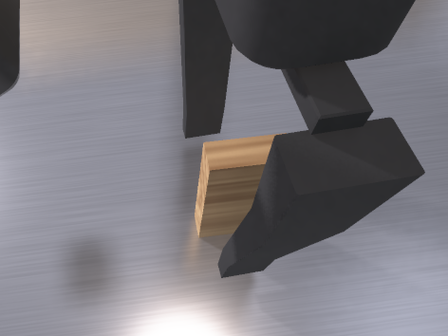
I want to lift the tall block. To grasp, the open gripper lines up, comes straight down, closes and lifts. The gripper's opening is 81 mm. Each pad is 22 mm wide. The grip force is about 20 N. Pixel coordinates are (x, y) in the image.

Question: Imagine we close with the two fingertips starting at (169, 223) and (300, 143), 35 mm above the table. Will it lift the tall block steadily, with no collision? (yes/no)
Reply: yes
